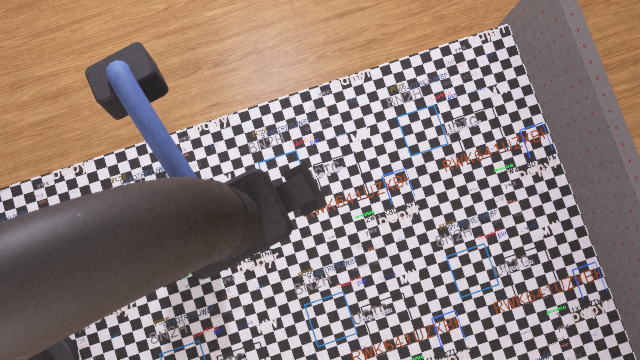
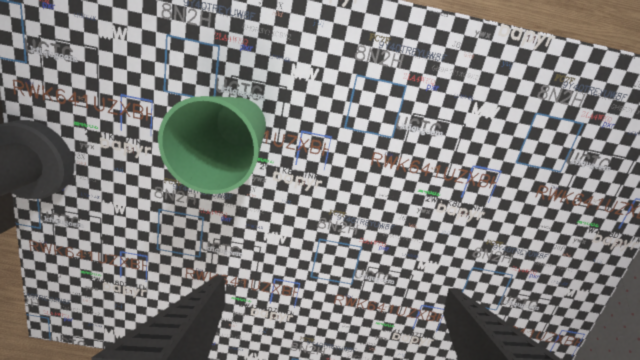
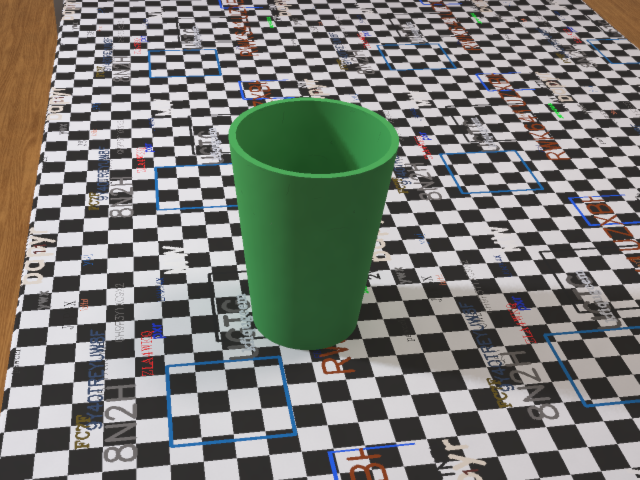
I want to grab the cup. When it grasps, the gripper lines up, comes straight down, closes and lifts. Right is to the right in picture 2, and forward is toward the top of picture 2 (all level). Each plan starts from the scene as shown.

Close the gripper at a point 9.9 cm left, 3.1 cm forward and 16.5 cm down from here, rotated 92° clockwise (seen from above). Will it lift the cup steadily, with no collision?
Yes.

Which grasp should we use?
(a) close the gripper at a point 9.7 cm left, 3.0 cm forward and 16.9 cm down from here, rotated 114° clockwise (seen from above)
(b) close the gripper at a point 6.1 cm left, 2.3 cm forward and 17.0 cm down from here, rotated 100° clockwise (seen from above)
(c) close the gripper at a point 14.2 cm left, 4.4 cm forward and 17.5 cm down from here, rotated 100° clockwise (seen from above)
(a)

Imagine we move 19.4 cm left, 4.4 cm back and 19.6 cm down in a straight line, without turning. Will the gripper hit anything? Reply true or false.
false
